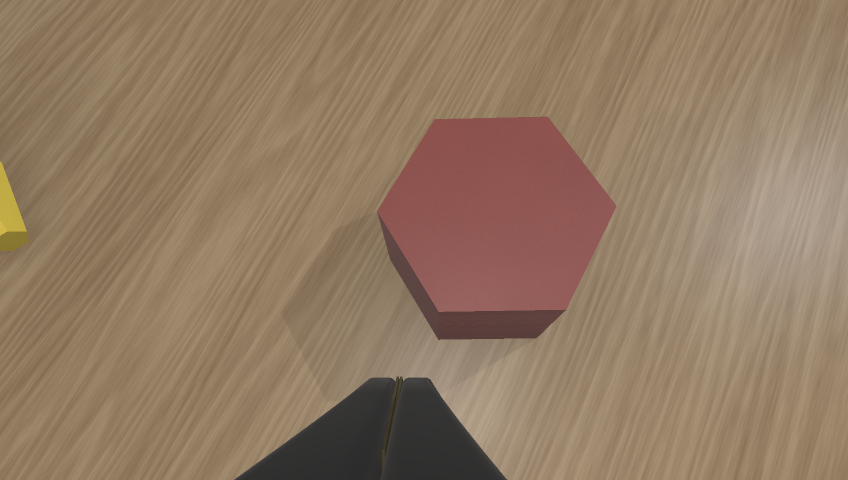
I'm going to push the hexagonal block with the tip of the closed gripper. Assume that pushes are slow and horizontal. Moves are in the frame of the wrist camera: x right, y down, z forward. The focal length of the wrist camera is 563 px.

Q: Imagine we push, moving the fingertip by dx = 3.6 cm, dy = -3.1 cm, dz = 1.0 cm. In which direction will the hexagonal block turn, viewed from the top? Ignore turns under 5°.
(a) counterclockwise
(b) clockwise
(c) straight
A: a

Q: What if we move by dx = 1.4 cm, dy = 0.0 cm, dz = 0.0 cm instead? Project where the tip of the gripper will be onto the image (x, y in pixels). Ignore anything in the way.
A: [459, 396]

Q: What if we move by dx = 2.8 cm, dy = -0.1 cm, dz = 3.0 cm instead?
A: [498, 363]

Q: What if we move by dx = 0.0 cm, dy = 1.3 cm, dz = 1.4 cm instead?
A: [402, 430]

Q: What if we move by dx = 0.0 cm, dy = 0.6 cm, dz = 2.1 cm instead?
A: [403, 397]
